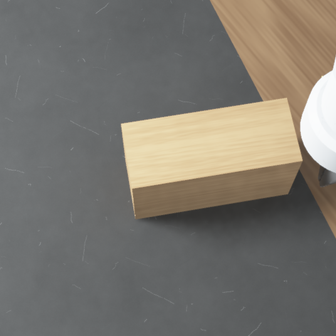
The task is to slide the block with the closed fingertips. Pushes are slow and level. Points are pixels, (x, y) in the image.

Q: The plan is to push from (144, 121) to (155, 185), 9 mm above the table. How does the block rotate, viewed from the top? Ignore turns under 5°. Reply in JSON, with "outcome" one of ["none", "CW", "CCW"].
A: {"outcome": "CCW"}
